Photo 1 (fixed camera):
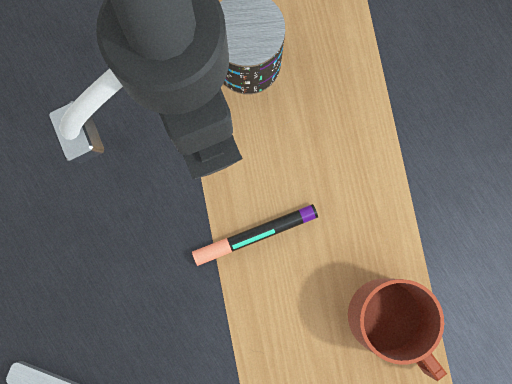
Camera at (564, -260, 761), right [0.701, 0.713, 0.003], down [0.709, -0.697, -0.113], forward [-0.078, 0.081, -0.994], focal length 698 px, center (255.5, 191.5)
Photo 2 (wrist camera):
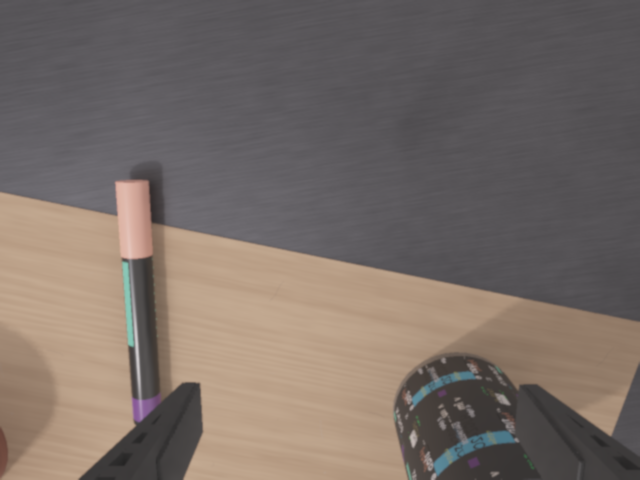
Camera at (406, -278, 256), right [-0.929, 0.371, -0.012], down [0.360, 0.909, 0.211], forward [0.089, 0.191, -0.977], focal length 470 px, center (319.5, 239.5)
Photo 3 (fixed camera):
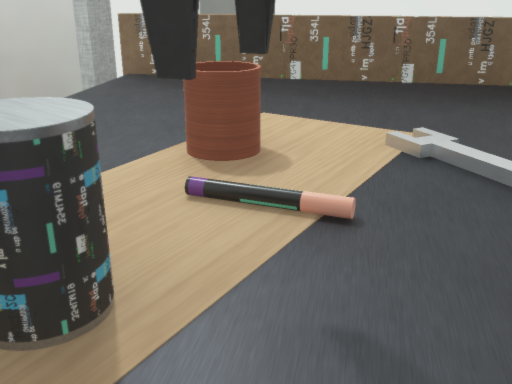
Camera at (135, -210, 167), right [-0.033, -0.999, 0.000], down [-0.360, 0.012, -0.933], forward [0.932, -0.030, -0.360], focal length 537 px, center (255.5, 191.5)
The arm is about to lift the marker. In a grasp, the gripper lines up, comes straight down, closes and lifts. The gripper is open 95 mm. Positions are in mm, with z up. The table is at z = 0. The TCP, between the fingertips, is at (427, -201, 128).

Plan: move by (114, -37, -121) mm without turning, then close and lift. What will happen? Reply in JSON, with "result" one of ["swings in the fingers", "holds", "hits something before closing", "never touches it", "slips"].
{"result": "holds"}
